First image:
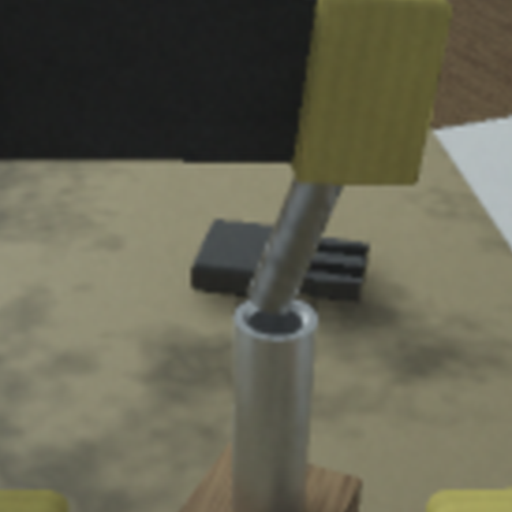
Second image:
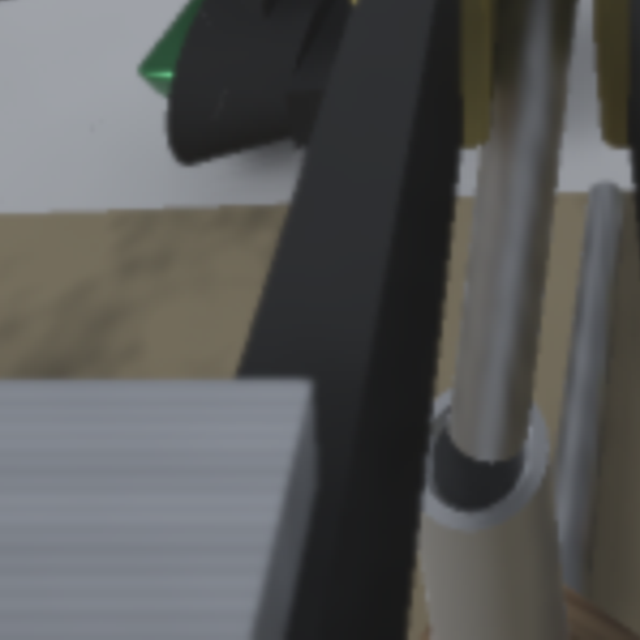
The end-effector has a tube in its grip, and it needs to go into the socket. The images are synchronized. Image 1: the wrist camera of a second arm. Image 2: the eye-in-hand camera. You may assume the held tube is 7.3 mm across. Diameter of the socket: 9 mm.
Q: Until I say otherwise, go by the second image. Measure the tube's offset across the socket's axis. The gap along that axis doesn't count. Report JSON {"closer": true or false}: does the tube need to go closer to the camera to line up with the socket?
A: {"closer": false}

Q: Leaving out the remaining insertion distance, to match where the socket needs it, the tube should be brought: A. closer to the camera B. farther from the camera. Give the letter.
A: B

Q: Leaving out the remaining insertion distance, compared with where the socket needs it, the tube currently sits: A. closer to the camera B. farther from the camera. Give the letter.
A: A

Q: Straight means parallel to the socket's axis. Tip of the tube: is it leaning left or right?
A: Left.

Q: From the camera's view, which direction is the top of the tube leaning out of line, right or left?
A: Right

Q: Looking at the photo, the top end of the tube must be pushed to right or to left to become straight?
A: left

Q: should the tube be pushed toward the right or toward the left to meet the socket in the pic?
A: toward the left

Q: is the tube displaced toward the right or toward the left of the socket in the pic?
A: toward the right

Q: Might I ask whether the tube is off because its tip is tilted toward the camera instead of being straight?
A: Yes

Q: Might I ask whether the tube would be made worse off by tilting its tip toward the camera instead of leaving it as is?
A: Yes
